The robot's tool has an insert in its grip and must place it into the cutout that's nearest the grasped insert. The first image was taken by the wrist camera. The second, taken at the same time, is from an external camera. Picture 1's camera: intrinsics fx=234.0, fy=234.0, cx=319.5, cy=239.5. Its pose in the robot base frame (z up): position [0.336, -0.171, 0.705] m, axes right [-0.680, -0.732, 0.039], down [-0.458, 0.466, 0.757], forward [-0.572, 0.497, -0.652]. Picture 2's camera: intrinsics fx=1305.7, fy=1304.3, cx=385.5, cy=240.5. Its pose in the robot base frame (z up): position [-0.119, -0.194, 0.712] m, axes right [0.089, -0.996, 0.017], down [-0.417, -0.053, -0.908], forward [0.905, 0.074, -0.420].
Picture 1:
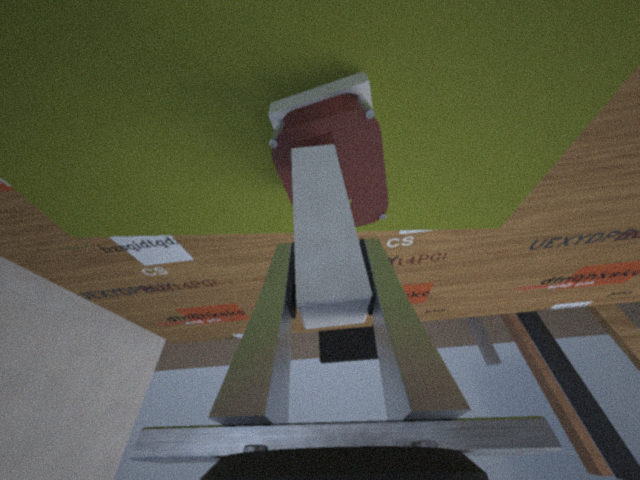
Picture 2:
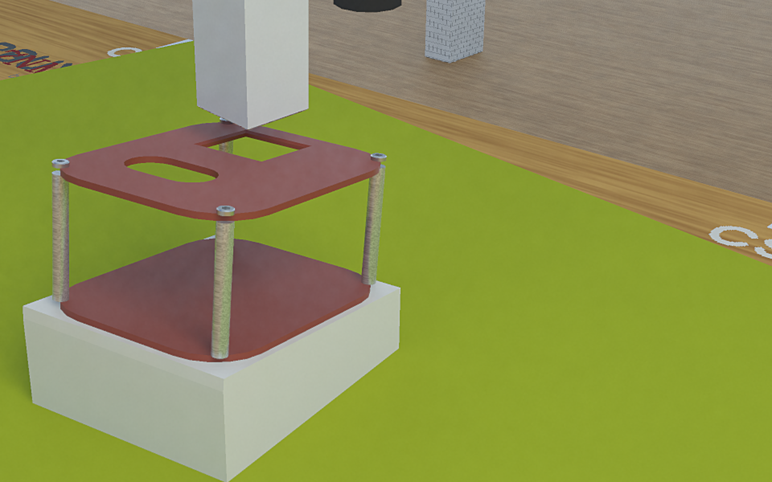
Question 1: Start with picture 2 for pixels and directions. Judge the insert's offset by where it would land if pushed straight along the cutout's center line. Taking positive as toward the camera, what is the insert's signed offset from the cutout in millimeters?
-1.3 mm
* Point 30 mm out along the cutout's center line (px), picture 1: (316, 179)
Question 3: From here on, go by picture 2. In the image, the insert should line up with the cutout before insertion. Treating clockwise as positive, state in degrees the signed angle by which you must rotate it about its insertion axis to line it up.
-13°
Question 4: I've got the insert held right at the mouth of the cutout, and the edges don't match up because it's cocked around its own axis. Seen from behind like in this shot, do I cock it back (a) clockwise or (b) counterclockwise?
b
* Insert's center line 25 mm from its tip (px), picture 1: (317, 189)
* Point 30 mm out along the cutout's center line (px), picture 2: (257, 53)
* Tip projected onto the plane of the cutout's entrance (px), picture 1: (314, 156)
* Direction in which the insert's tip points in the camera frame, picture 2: [-0.03, 0.88, 0.48]
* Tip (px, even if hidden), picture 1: (314, 164)
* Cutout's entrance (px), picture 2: (253, 145)
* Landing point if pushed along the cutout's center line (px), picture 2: (251, 143)
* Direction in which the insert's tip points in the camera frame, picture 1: [-0.09, -0.78, 0.62]
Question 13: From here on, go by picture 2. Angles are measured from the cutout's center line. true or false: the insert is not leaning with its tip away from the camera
false
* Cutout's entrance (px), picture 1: (316, 157)
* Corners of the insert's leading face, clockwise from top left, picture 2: (200, 108), (257, 89), (304, 110), (248, 130)
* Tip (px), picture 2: (252, 109)
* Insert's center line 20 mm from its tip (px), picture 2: (251, 50)
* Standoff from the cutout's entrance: 11.5 mm
